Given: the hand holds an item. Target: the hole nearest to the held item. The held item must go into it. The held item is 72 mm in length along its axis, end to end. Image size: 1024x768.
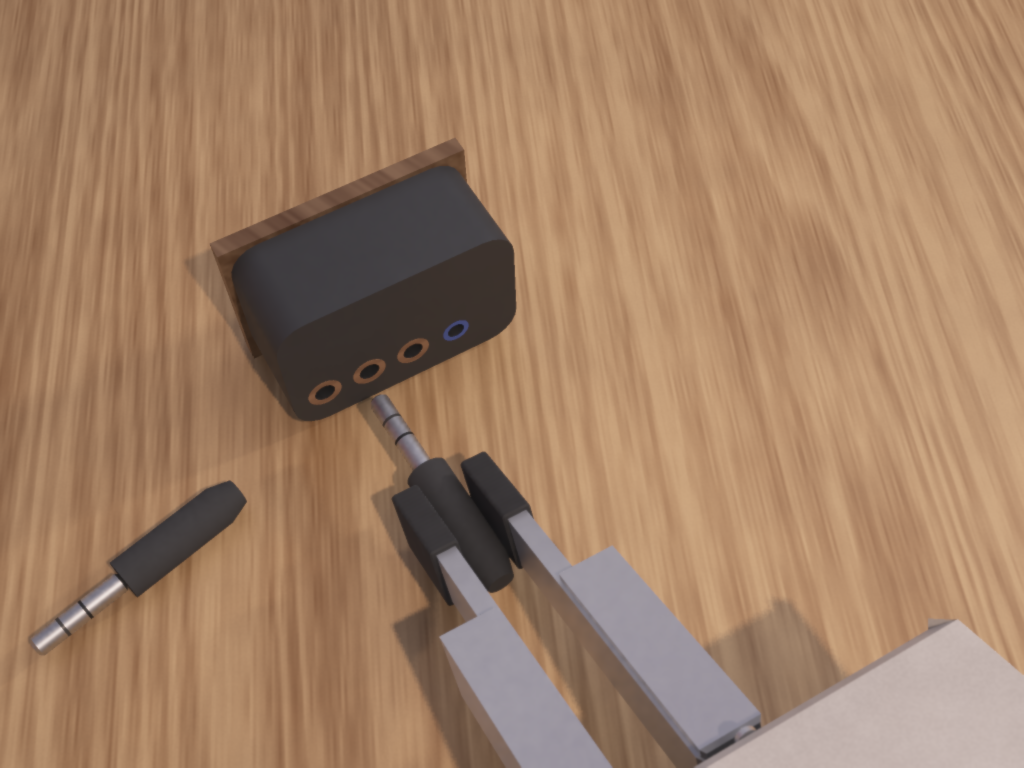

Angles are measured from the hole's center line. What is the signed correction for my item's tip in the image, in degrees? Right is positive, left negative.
3°

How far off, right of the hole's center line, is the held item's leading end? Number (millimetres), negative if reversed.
-2.3

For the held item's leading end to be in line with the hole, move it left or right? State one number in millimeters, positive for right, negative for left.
2.3

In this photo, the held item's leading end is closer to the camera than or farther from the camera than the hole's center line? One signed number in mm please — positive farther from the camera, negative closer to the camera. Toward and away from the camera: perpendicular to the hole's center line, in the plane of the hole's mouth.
-2.6

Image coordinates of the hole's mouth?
(369, 371)

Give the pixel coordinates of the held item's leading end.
(377, 399)

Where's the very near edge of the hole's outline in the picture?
(366, 366)

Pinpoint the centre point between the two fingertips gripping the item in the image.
(447, 499)

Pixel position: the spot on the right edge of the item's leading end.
(383, 395)

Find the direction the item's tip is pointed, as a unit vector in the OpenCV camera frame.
[-0.53, -0.71, 0.47]

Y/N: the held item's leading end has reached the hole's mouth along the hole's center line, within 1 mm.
No

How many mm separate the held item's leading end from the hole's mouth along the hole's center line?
11.8 mm

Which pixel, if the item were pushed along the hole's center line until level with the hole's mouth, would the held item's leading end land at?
(360, 371)

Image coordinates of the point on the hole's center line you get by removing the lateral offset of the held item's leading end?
(386, 399)

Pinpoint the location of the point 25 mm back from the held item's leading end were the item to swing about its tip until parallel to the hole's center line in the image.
(415, 461)
